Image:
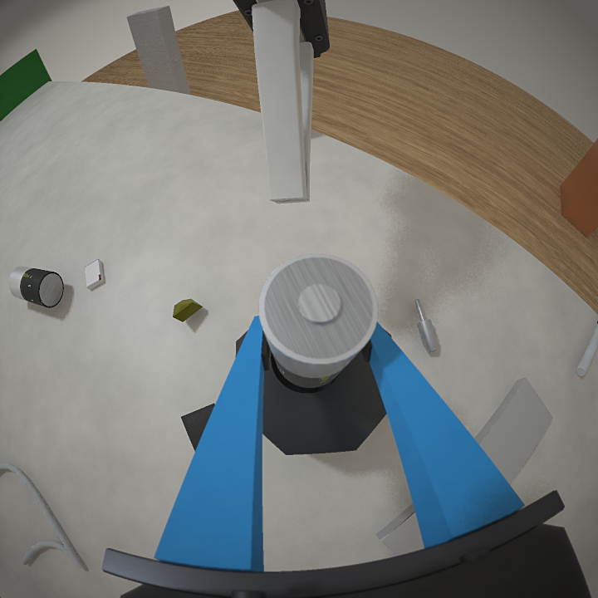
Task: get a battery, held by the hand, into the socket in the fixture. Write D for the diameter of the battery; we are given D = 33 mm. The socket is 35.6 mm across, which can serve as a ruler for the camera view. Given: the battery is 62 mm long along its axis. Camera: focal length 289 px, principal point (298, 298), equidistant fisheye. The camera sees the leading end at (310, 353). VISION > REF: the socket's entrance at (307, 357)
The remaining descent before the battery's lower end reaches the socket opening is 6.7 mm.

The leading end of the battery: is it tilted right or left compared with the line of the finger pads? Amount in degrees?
0°
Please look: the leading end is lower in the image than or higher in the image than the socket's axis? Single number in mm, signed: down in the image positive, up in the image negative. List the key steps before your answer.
Leading end at (310, 353), socket at (307, 357)
Gap along the axis ≈ 6.7 mm
Pushed straight in, it lands at (309, 356)
Its miss has a component of 1.5 px up in the image
Scale that way ≈ 1.98 px/mm
Offset = 1.5 / 1.98 = 0.8 mm
So: -0.8
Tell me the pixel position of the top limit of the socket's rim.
(306, 323)
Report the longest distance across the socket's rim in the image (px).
72 px
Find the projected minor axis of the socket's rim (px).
70 px
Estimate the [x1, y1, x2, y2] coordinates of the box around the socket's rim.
[270, 323, 342, 393]
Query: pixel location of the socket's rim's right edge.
(342, 357)
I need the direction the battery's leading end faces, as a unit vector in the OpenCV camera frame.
[-0.01, 0.39, 0.92]
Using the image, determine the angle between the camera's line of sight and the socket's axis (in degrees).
12°
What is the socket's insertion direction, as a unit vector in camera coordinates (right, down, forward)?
[-0.01, 0.39, 0.92]
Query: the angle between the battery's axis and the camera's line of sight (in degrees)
13°
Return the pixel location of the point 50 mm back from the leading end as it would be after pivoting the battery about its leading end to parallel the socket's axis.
(316, 317)
